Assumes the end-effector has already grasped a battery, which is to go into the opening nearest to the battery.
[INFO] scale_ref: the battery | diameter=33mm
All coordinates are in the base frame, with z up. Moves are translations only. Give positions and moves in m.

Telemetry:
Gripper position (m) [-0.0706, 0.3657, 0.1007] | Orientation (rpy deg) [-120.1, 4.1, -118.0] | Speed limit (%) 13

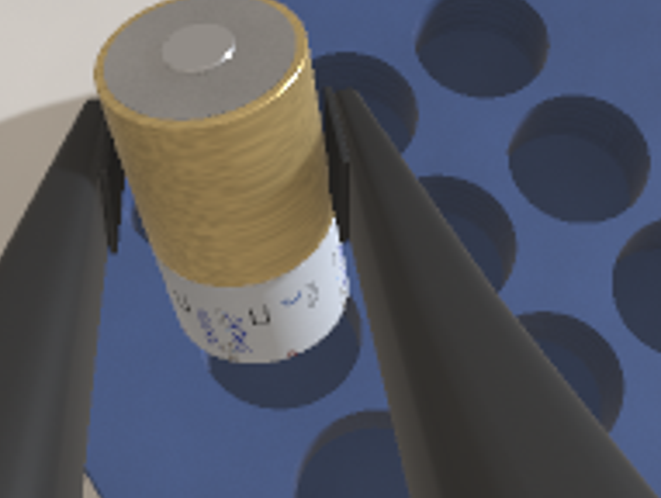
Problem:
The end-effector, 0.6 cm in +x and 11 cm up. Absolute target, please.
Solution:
[-0.0646, 0.3657, 0.2107]
